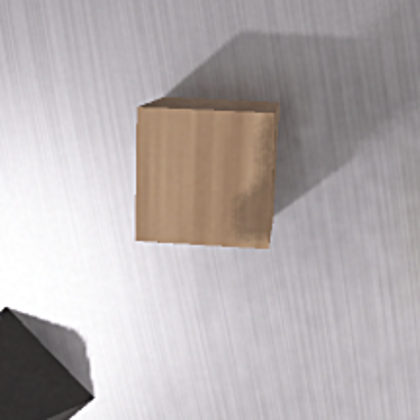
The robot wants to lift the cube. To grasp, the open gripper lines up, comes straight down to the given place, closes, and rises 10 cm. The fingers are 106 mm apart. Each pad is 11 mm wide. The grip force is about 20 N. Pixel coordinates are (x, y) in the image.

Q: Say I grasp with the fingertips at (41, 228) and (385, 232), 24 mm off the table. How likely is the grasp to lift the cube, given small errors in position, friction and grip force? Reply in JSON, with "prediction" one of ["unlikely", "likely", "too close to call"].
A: {"prediction": "likely"}
